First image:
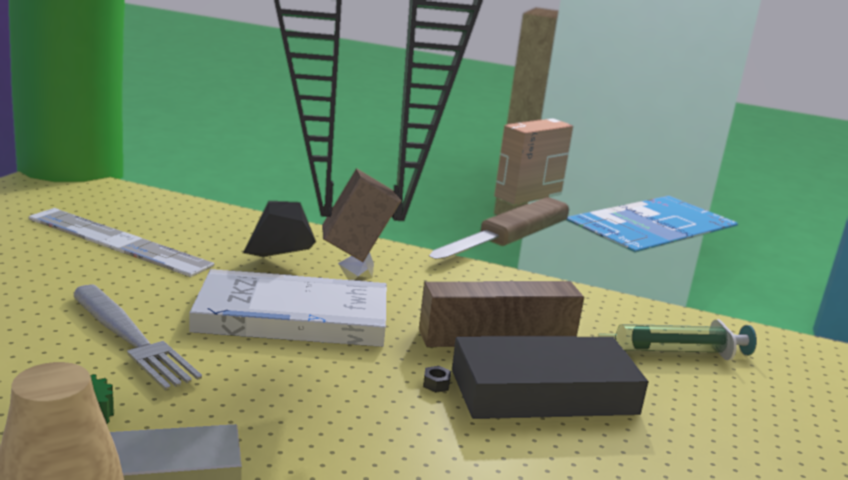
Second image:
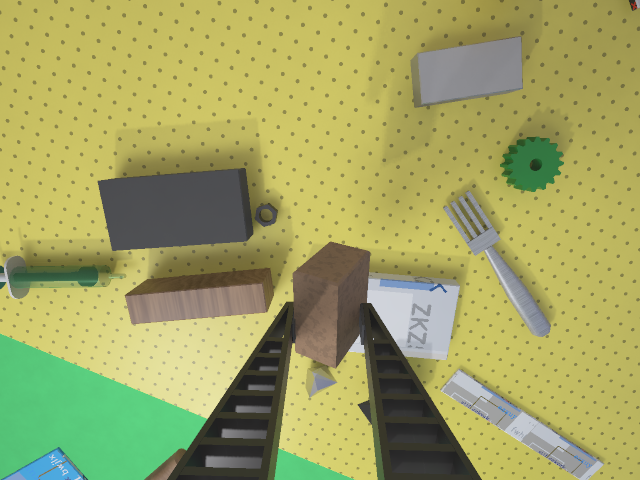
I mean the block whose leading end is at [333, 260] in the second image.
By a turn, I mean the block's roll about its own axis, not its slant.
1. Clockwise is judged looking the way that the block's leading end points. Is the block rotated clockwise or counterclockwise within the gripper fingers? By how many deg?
Counterclockwise, 27 deg
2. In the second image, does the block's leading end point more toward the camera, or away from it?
Toward
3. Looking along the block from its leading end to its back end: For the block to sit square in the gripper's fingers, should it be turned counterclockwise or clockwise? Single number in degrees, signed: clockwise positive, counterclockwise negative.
-27
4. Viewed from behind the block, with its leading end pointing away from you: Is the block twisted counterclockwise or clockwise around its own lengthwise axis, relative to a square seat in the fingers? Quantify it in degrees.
Counterclockwise, 27 deg
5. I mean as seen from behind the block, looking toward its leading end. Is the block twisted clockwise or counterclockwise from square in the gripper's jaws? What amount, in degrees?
Counterclockwise, 27 deg
